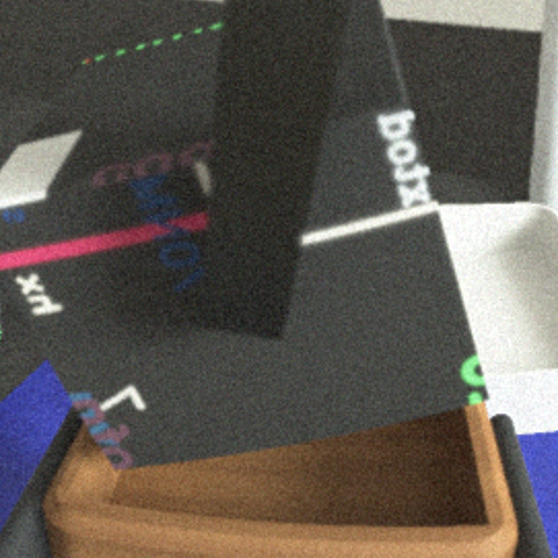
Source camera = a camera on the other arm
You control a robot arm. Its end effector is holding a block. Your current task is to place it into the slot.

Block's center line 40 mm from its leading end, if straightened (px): (304, 91)
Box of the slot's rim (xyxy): [65, 316, 489, 525]
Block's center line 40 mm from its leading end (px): (216, 115)

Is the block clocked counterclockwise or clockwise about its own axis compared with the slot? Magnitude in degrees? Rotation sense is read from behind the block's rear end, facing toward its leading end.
Counterclockwise, 2 deg
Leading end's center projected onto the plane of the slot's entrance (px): (297, 392)

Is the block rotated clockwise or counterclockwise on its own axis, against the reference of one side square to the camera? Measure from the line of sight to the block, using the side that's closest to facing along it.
Clockwise
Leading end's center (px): (298, 329)

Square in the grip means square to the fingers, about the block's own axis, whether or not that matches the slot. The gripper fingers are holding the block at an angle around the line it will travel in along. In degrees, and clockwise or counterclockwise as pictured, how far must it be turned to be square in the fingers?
4 degrees, counterclockwise

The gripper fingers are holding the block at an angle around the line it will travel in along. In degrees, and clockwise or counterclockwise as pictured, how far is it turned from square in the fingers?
4 degrees, clockwise
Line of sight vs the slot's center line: 56 deg
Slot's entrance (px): (289, 408)
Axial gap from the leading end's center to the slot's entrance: 12.5 mm

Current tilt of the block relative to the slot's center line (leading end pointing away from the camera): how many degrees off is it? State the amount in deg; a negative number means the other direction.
9

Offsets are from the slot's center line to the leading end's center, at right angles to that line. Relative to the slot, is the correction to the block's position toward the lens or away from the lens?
Toward the lens

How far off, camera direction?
5.0 mm too far from the camera.

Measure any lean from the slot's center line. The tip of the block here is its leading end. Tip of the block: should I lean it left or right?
Left.

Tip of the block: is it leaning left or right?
Right.
